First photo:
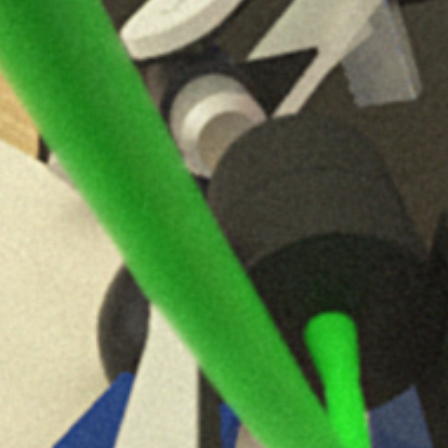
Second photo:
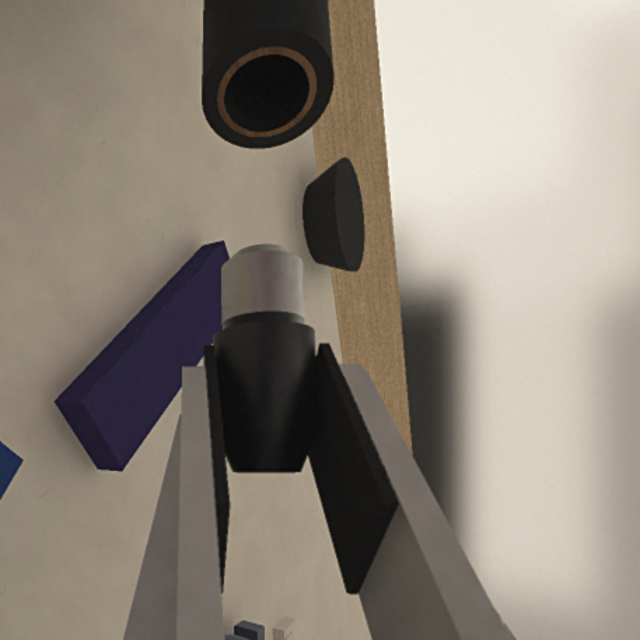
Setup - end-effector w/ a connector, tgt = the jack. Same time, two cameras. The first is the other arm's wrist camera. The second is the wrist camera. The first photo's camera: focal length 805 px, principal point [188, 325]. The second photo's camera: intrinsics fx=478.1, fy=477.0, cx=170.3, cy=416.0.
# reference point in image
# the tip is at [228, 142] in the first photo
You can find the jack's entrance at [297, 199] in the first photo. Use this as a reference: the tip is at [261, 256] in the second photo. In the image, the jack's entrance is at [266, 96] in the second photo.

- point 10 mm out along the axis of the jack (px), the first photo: [289, 165]
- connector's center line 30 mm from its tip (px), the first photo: [191, 85]
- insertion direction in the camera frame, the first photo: [0.00, 0.58, -0.81]
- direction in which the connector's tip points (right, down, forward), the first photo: [0.18, 0.53, -0.83]
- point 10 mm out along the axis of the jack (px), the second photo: [267, 142]
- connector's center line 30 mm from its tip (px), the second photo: [265, 429]
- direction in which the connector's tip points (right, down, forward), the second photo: [0.00, -1.00, 0.10]
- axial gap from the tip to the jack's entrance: 26.3 mm
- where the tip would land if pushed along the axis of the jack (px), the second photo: [258, 136]
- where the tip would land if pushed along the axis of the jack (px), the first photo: [236, 225]

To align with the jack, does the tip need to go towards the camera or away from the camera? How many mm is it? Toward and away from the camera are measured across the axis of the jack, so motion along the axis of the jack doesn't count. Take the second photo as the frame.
towards, 8.0 mm

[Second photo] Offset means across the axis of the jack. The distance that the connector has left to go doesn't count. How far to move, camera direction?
8.0 mm toward the camera.

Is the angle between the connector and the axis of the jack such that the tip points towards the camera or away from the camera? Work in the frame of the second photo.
towards

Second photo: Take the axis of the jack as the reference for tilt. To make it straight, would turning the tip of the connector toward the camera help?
No

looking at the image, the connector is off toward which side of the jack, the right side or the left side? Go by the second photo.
the left side

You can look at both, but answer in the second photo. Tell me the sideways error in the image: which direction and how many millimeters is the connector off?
Left, 1.5 mm

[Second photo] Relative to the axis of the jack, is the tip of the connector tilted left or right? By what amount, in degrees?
0°

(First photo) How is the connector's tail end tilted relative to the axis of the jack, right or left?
left

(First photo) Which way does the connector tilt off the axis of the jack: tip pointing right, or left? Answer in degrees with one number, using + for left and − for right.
-11
